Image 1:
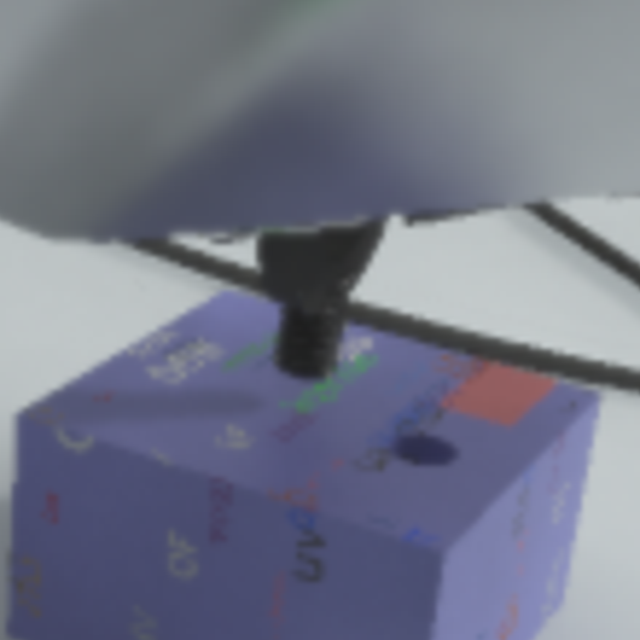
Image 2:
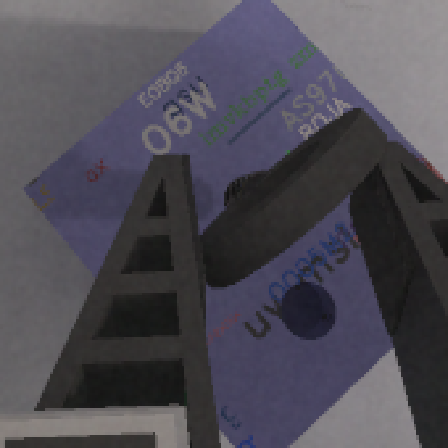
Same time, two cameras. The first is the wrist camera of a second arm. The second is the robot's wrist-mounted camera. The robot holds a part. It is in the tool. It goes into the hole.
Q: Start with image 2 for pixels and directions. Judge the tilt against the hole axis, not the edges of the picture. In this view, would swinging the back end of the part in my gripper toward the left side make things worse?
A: No
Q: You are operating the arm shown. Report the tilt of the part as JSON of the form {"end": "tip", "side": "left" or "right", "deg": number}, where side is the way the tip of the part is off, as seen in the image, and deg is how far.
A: {"end": "tip", "side": "left", "deg": 2.7}
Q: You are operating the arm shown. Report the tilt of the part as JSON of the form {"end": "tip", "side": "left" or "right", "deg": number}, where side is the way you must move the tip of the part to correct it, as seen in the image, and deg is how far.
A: {"end": "tip", "side": "right", "deg": 2.7}
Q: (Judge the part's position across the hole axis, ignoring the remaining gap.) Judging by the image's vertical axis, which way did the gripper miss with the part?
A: Up
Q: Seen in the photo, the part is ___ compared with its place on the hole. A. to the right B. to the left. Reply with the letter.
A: B
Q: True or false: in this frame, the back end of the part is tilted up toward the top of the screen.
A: False
